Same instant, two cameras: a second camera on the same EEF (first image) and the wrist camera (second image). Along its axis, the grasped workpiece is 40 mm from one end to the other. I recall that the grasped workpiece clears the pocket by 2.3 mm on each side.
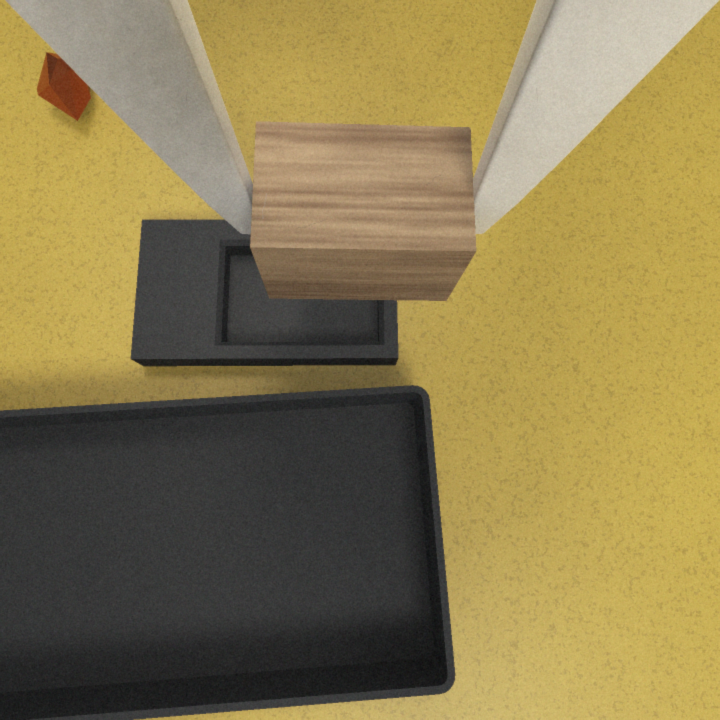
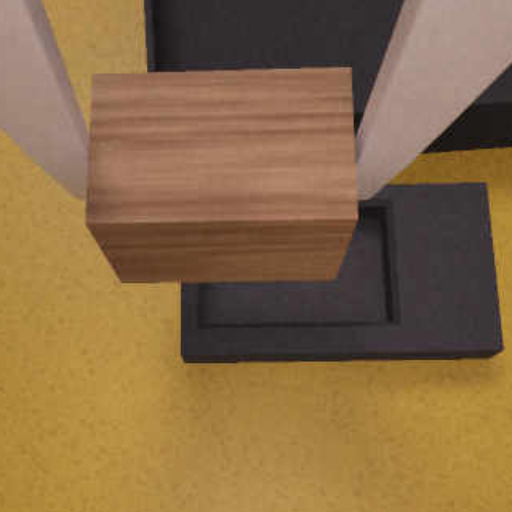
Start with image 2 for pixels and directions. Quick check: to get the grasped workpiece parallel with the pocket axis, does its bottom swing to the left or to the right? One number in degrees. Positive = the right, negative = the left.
-1.1
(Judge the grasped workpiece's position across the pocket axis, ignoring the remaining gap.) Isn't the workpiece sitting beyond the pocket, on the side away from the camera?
No
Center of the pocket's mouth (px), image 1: [300, 291]
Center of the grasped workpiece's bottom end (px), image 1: [358, 248]
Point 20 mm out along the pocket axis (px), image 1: [296, 272]
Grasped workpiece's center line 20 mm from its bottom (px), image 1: [361, 220]
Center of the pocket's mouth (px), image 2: [296, 262]
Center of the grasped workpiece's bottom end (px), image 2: [227, 219]
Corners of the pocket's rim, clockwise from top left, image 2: [202, 207], [387, 203], [395, 319], [203, 322]
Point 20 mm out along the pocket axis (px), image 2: [302, 239]
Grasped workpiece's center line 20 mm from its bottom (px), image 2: [224, 186]
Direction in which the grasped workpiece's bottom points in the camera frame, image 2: [0.04, 0.21, 0.98]
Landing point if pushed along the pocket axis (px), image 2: [229, 267]
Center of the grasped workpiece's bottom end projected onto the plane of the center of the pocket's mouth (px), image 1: [356, 288]
